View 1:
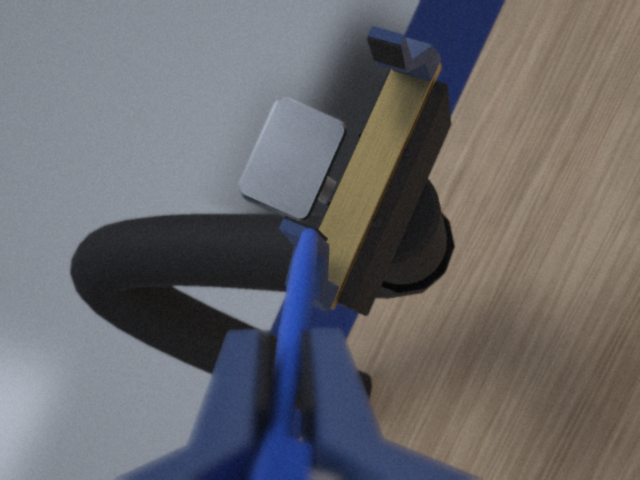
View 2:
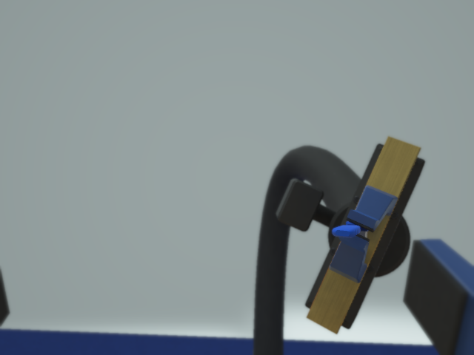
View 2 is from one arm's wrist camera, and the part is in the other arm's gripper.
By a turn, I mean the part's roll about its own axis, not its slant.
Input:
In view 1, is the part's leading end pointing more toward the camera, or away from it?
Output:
Away
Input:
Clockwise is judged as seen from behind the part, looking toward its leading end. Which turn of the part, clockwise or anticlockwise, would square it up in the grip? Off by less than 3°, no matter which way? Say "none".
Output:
Anticlockwise
